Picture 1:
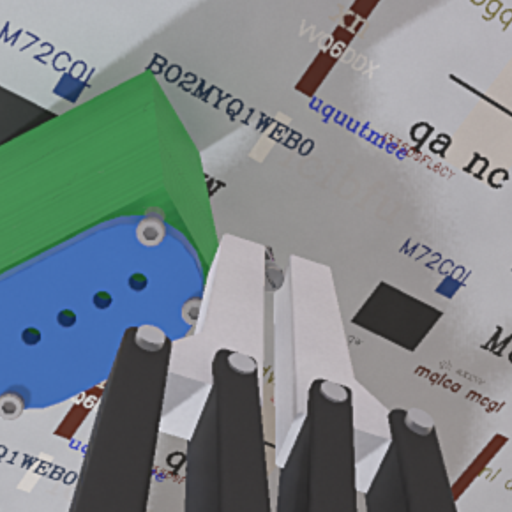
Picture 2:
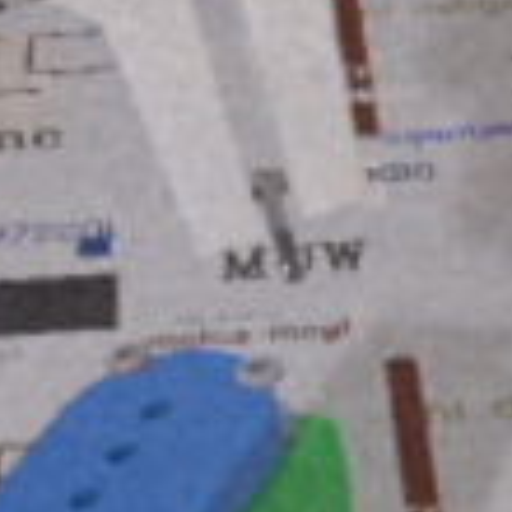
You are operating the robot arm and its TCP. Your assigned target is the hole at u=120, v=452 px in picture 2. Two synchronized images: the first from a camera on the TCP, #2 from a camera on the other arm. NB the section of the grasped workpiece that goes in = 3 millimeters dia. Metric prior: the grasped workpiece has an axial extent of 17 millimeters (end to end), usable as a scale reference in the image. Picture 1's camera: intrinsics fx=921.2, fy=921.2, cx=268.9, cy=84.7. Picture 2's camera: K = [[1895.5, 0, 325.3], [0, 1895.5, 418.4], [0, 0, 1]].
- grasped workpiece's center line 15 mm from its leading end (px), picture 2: (267, 188)
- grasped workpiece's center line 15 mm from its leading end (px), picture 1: (270, 276)
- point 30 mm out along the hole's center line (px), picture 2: (45, 262)
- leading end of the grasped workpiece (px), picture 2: (295, 278)
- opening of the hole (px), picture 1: (102, 300)
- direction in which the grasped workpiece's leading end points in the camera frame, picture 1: [-0.05, -0.17, 0.98]
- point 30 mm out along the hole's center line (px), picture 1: (83, 361)
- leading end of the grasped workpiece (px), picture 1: (266, 251)
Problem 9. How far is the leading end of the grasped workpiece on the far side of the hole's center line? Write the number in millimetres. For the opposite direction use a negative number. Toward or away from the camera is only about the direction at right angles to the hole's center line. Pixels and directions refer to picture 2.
24.6
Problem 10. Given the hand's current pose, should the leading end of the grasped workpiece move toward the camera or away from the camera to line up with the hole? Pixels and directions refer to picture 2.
toward
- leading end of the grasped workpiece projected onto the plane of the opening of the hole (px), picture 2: (297, 286)
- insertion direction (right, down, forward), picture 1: [-0.05, -0.17, 0.98]
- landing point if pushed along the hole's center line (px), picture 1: (265, 249)
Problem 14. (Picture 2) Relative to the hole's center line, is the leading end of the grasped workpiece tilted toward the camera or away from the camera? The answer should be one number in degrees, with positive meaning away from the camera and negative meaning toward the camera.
0
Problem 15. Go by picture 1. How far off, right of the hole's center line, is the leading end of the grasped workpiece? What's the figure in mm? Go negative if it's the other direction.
35.7
